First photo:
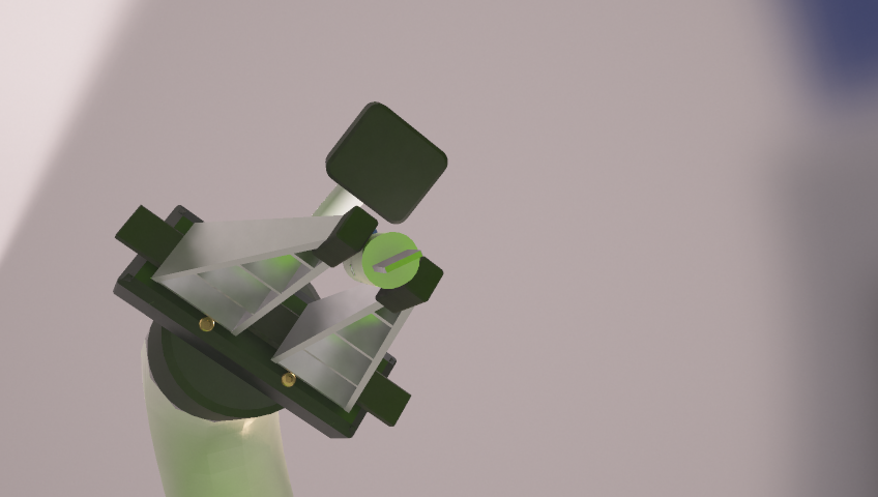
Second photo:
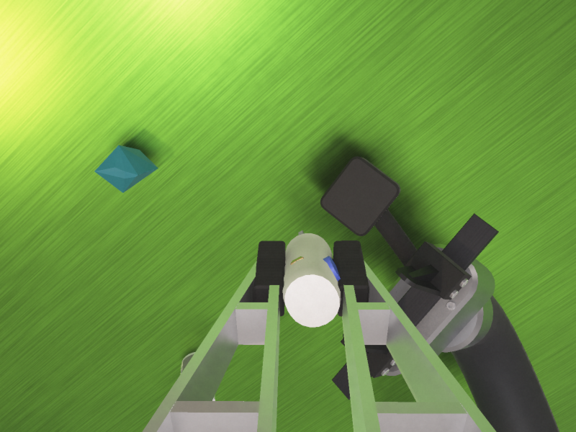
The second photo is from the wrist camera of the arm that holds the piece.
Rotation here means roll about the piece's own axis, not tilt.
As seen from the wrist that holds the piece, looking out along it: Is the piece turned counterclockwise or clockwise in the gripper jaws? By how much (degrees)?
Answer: Counterclockwise, 29 degrees
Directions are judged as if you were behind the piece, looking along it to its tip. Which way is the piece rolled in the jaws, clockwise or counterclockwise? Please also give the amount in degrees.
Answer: Counterclockwise, 29 degrees
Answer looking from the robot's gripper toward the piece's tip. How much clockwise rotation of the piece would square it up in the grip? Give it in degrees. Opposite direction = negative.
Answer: 29
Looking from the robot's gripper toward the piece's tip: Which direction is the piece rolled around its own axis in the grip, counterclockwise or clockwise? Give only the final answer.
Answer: Counterclockwise
